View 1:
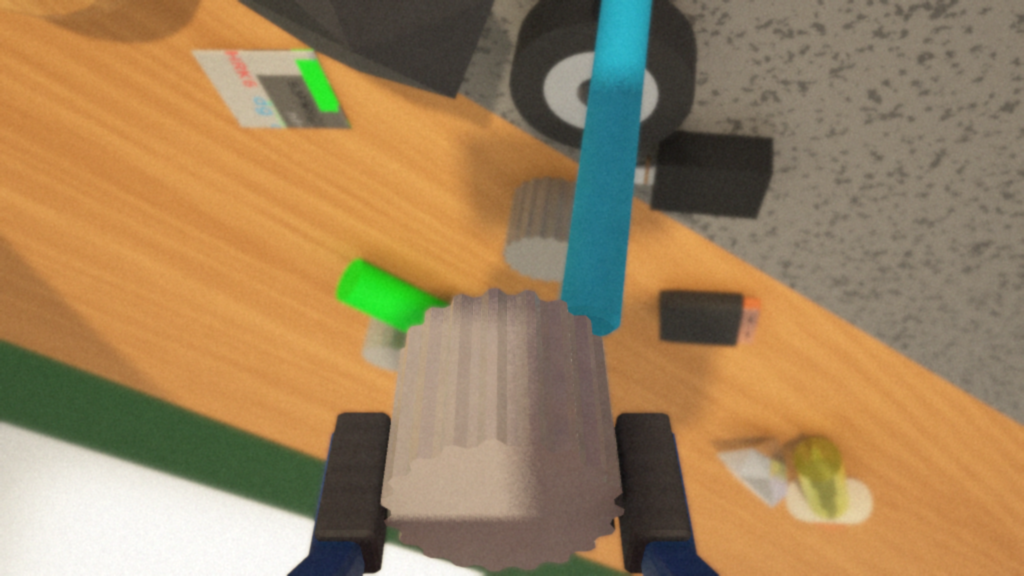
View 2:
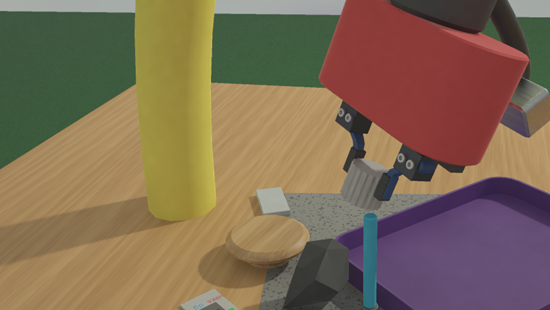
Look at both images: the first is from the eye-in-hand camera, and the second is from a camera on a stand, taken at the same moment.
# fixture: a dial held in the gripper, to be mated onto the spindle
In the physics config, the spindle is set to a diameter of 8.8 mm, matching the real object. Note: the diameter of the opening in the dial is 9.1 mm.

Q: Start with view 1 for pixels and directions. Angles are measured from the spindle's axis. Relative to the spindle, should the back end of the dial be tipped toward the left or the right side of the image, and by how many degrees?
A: Toward the left side, 8 degrees
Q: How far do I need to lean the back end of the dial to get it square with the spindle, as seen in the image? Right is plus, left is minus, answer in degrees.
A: -8°
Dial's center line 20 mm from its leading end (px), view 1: (502, 490)
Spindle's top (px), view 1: (588, 326)
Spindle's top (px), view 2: (370, 215)
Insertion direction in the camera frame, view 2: [0.05, 0.91, 0.41]
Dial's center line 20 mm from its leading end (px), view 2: (371, 172)
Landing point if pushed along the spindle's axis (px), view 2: (360, 208)
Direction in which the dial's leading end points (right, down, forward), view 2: [-0.30, 0.88, 0.37]
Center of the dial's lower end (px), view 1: (503, 362)
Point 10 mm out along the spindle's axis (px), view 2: (370, 201)
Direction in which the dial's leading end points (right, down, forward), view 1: [-0.01, -0.68, 0.73]
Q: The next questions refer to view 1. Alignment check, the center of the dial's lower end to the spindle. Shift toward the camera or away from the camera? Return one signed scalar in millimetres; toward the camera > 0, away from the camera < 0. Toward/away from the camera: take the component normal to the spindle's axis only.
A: 0.4
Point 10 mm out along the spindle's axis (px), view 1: (580, 393)
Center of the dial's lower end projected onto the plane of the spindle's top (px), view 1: (511, 316)
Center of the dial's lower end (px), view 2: (360, 199)
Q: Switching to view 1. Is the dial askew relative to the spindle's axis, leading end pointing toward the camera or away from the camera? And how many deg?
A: Away, 19°
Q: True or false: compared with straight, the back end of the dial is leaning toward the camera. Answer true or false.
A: true
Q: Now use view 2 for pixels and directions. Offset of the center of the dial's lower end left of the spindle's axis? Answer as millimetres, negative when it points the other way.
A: 6.6
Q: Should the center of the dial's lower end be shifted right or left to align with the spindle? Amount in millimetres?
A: Right, 6.6 mm
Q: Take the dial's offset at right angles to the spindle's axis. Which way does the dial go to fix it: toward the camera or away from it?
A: Toward the camera, 8.7 mm.
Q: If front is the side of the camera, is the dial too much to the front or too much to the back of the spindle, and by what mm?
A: Too much to the back, 8.7 mm.
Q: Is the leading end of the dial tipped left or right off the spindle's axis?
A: Left
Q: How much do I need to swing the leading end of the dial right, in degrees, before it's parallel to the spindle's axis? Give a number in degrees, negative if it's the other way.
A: 20
